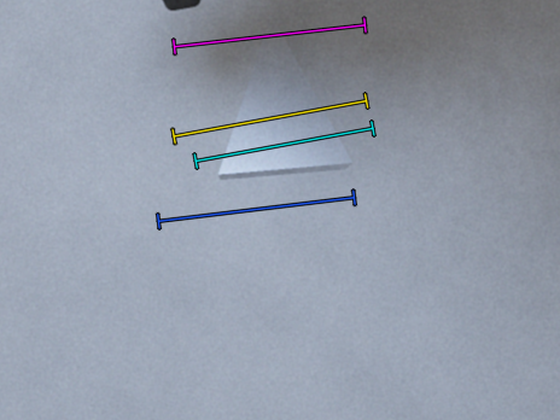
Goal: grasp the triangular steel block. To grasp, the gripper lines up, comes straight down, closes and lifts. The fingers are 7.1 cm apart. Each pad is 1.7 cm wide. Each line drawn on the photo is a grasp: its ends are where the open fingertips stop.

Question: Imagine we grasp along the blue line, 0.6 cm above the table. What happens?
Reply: The fingers miss it, and close on air.
